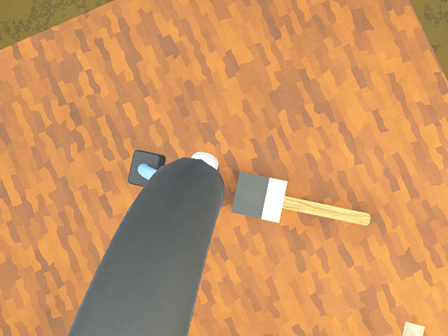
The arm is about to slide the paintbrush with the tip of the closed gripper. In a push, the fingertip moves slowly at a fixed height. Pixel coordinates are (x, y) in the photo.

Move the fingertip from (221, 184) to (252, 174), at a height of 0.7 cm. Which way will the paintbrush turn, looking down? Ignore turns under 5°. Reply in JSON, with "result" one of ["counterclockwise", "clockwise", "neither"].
{"result": "clockwise"}
